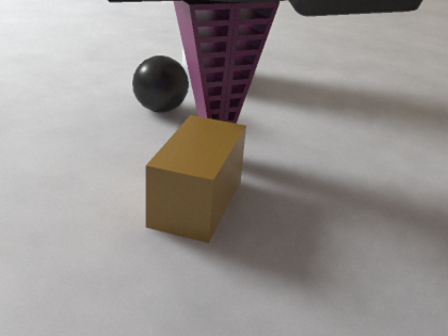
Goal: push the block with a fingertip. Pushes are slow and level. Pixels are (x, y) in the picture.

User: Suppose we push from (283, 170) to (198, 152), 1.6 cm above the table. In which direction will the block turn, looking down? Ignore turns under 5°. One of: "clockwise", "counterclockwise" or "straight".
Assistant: counterclockwise

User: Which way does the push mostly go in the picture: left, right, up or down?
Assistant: left
